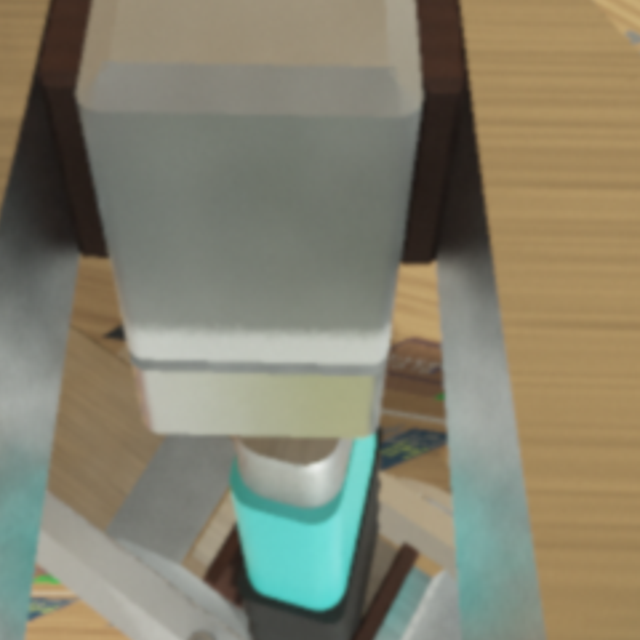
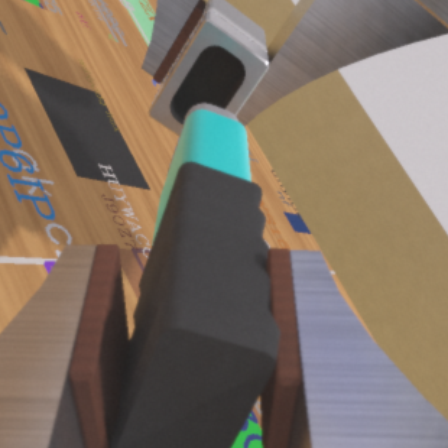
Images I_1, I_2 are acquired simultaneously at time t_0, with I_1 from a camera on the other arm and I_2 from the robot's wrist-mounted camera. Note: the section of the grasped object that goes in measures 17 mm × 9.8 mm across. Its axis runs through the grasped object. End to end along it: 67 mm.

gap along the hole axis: 22.4 mm
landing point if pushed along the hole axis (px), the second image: [208, 113]
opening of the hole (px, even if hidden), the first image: [265, 280]
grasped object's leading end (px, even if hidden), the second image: [203, 150]
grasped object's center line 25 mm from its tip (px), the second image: [199, 214]
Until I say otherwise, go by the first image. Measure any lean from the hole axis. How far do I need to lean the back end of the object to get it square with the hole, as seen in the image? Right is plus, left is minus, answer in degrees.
-3°
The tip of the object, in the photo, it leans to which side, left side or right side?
left
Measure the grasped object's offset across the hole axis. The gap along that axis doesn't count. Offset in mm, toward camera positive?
-3.7 mm
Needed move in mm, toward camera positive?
3.7 mm
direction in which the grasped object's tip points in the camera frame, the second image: [0.00, -0.59, 0.81]
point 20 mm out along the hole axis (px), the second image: [201, 120]
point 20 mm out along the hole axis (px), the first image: [268, 398]
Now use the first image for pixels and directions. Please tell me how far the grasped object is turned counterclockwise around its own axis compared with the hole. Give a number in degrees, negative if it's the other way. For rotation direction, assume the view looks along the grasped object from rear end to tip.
14
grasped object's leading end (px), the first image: [302, 370]
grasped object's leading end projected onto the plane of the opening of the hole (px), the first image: [305, 235]
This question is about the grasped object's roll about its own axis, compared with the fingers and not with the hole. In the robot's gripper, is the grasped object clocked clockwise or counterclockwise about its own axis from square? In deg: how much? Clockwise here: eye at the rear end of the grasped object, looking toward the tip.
19° clockwise
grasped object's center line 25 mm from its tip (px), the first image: [310, 476]
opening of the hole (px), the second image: [207, 90]
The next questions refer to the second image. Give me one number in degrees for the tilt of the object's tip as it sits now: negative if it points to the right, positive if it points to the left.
+2°
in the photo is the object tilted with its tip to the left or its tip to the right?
left
